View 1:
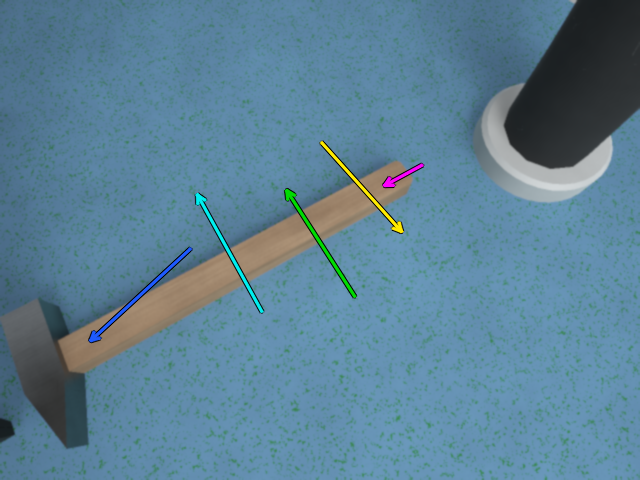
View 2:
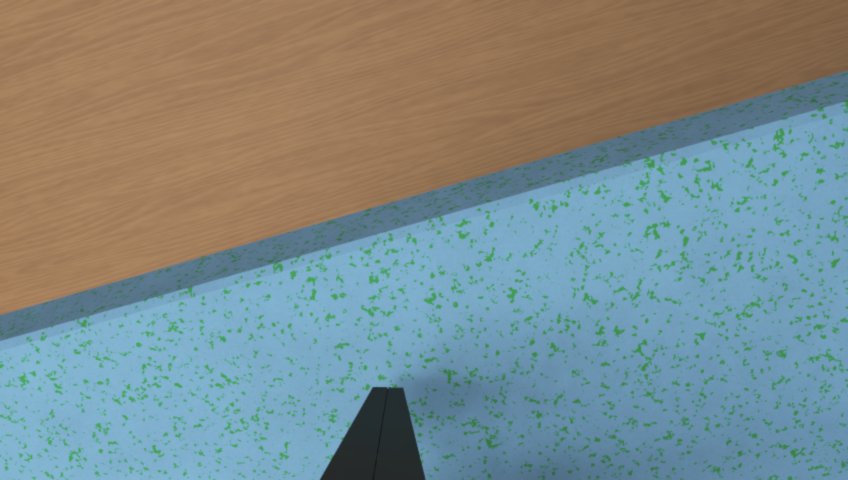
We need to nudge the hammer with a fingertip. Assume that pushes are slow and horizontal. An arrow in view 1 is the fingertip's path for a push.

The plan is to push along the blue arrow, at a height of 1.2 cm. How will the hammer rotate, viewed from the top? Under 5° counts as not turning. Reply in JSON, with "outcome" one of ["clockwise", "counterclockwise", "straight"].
{"outcome": "clockwise"}
